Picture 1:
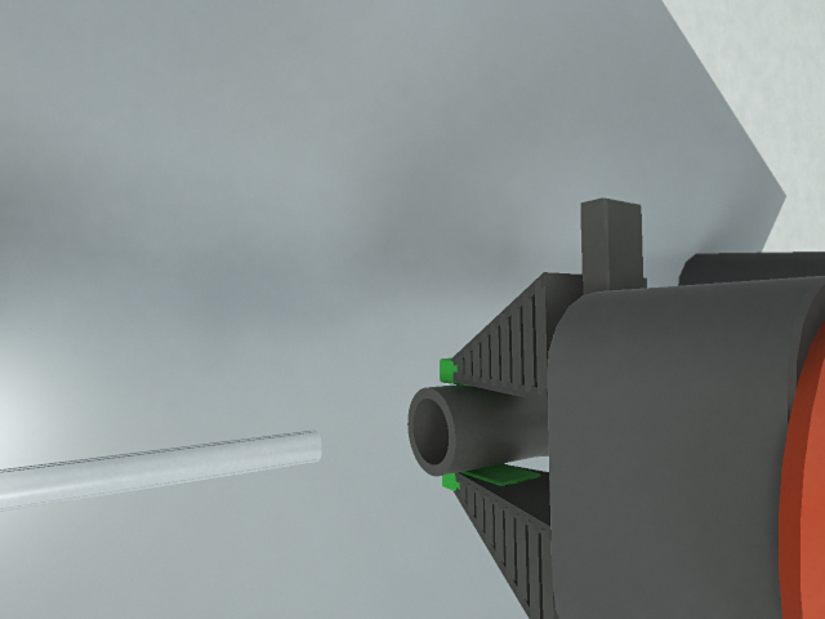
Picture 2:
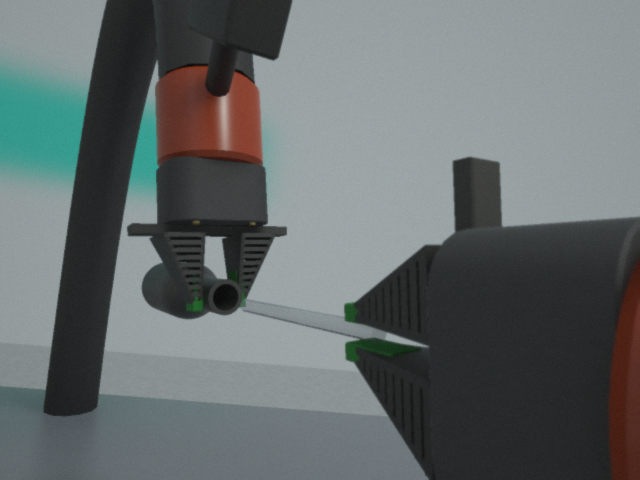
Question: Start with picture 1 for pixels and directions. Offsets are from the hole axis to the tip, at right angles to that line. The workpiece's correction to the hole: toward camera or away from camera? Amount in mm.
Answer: Toward camera, 2.3 mm.
